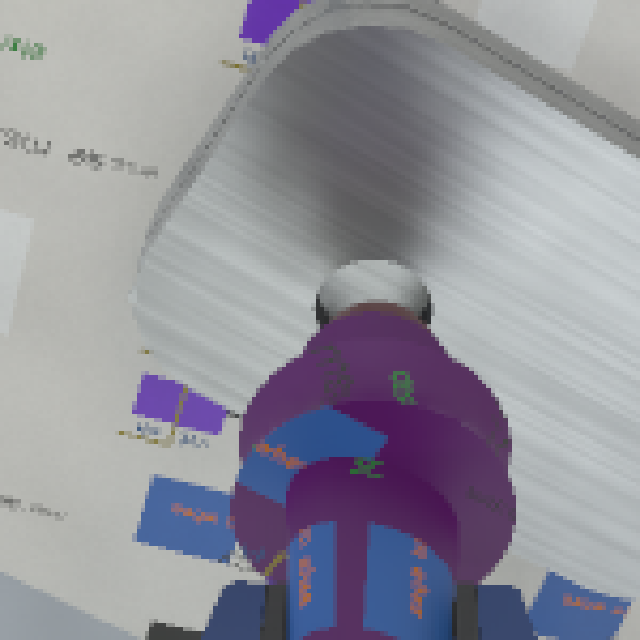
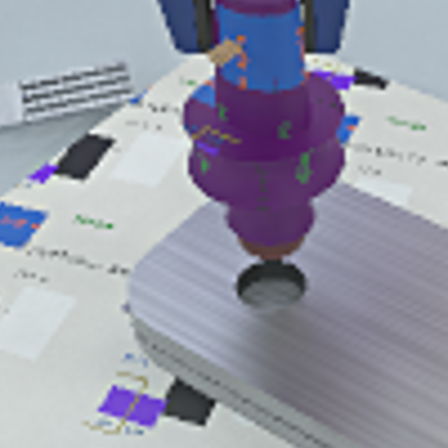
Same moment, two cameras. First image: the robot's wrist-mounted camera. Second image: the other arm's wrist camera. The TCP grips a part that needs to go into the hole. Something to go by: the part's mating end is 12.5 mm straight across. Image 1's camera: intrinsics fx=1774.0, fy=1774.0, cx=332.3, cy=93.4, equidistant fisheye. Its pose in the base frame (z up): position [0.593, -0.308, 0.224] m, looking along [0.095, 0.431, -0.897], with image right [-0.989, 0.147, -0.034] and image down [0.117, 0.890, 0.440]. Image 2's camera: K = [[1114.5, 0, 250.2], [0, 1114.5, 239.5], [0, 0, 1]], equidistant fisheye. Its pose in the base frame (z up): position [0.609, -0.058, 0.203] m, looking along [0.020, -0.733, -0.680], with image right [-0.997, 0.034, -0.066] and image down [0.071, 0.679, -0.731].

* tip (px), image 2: (271, 238)
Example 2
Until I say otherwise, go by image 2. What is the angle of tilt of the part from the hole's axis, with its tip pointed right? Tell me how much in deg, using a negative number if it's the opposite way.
0
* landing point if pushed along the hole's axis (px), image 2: (274, 277)
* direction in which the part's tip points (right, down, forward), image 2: [0.06, 0.73, 0.68]
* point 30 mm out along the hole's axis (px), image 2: (261, 156)
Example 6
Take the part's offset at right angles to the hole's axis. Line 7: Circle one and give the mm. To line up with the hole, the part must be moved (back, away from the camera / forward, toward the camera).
Forward, toward the camera, 1.9 mm
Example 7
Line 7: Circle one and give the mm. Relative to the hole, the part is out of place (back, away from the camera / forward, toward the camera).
Back, away from the camera, 1.9 mm
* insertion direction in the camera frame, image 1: [0.03, -0.44, 0.90]
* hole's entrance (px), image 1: (373, 309)
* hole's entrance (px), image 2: (271, 284)
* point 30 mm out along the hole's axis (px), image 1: (368, 478)
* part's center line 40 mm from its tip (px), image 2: (258, 49)
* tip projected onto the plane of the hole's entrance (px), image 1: (377, 295)
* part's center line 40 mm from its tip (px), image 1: (371, 601)
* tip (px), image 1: (376, 344)
